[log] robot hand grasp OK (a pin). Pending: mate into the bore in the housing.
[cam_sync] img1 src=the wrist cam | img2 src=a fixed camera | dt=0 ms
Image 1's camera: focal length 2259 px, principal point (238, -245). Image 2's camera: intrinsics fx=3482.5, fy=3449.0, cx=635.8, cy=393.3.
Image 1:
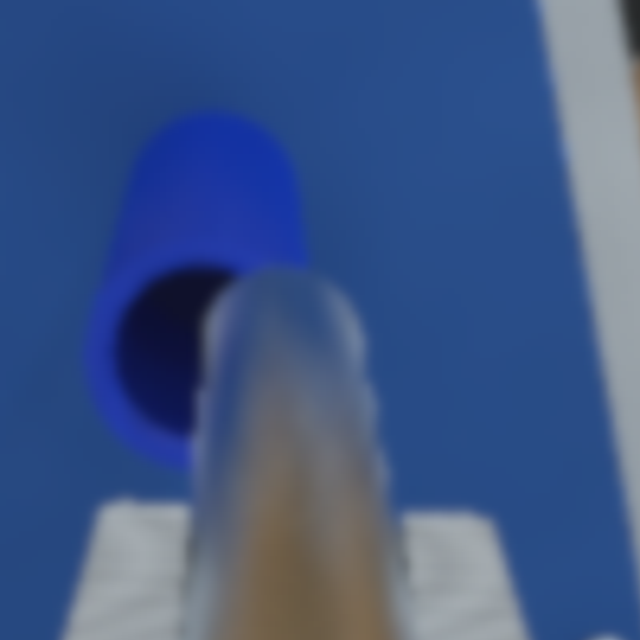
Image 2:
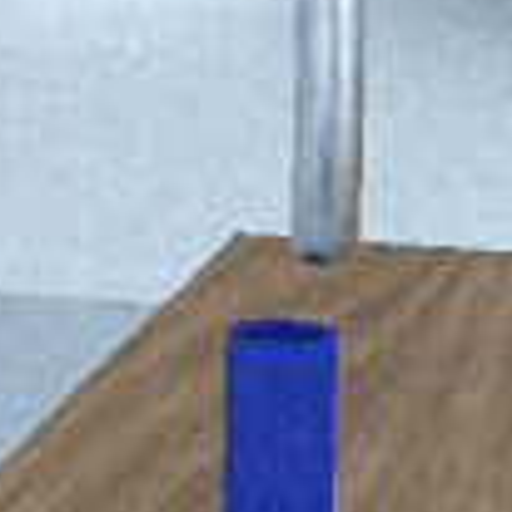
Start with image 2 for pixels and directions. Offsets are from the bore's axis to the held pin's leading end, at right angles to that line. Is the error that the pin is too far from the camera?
No
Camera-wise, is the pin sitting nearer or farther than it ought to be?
nearer
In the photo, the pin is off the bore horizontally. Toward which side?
The right side
